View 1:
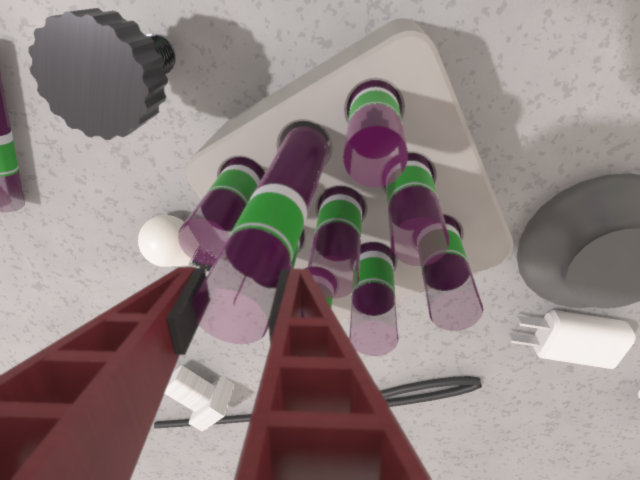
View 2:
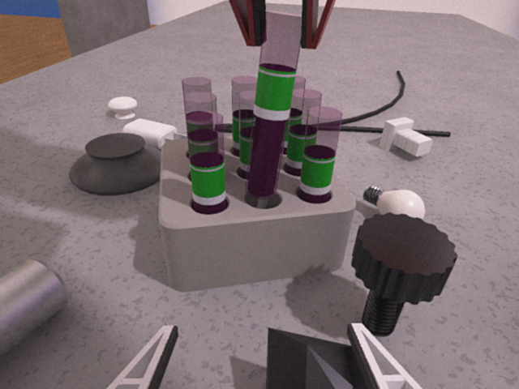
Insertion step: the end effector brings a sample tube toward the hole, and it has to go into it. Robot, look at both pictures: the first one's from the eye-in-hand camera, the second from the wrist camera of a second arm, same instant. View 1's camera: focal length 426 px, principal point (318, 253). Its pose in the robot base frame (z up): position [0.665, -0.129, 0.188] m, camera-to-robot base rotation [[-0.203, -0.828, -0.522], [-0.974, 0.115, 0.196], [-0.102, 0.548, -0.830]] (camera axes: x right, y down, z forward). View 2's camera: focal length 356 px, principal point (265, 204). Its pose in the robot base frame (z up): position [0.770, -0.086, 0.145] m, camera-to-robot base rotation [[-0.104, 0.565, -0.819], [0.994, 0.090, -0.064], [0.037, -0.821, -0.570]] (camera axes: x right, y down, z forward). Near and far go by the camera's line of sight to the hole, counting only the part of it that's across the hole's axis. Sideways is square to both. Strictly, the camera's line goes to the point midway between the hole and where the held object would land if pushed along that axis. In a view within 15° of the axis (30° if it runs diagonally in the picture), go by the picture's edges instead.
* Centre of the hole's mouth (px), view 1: (304, 147)
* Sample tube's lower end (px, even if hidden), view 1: (306, 147)
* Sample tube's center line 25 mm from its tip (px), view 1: (290, 183)
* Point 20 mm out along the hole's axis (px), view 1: (296, 169)
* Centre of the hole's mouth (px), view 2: (263, 197)
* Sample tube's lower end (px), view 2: (260, 192)
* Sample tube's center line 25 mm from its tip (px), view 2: (266, 145)
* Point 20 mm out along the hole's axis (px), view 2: (264, 163)
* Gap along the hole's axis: 3.9 mm
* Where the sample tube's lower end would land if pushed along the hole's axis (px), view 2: (260, 198)
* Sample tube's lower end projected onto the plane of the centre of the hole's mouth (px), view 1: (307, 143)
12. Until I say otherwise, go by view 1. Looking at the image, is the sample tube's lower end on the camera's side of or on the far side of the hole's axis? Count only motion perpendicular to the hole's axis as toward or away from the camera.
Camera's side
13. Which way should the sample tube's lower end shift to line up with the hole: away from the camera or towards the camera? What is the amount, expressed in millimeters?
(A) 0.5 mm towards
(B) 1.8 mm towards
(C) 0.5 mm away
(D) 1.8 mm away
D
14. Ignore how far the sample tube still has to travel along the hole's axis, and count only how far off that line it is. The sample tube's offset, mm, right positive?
0.7 mm
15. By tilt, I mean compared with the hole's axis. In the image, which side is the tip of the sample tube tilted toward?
Right
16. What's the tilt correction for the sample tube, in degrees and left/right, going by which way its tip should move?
2° left
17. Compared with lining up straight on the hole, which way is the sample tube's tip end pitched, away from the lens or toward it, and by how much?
Toward the lens, 6°
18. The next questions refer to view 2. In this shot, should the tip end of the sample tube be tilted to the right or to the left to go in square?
It should be tilted to the right.
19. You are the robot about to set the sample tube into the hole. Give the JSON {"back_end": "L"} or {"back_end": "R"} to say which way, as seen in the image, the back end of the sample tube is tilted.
{"back_end": "R"}
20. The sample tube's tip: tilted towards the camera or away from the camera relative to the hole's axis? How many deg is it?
4° towards
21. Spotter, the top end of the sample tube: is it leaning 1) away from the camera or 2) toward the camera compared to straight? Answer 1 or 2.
1
